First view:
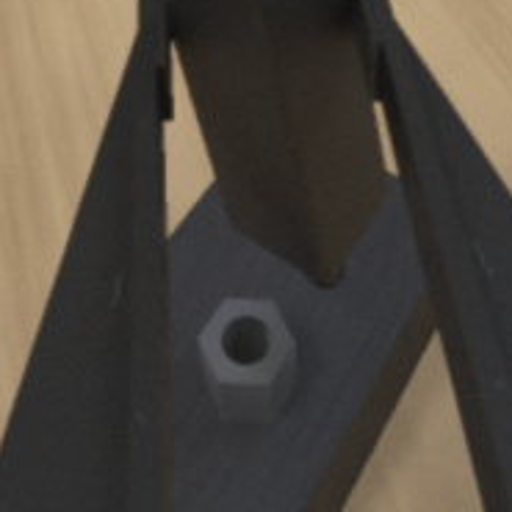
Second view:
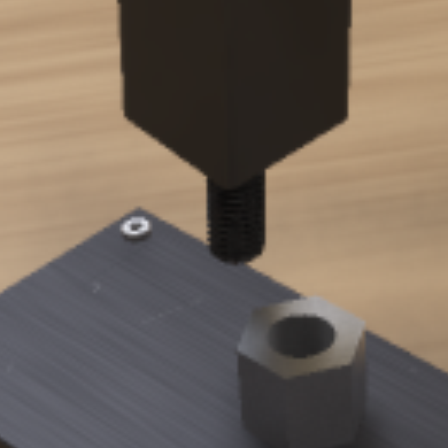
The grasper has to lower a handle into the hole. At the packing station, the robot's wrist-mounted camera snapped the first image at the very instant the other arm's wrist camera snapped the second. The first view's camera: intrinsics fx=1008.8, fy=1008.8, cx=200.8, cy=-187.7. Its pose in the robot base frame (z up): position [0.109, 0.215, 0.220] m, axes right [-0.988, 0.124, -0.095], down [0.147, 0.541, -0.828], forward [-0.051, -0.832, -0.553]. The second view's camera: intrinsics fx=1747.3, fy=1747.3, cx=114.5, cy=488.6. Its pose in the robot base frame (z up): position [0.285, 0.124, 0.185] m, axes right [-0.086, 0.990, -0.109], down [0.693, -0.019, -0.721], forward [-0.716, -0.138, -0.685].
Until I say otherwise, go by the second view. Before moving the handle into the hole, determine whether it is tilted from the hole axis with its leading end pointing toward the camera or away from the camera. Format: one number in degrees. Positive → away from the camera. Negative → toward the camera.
7
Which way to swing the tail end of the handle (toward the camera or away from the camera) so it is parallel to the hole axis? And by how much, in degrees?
Away, 7°
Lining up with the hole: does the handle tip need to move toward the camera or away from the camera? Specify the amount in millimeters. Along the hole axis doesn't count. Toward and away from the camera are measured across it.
Toward, 17 mm
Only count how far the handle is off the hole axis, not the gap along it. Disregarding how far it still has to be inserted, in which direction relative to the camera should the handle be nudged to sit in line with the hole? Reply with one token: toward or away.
toward
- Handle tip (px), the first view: (325, 270)
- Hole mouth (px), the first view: (246, 340)
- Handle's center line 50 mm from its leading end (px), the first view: (285, 110)
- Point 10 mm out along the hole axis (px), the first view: (242, 309)
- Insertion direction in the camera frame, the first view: [0.09, 0.83, 0.55]
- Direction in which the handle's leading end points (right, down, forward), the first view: [0.20, 0.77, 0.60]
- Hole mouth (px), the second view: (301, 335)
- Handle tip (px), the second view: (236, 246)
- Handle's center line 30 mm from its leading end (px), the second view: (234, 66)
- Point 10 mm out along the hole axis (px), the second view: (298, 274)
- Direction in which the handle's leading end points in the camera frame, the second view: [0.06, 0.64, 0.77]
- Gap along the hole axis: 3 mm
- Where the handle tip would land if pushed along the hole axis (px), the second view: (237, 262)
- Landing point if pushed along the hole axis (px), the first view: (325, 278)
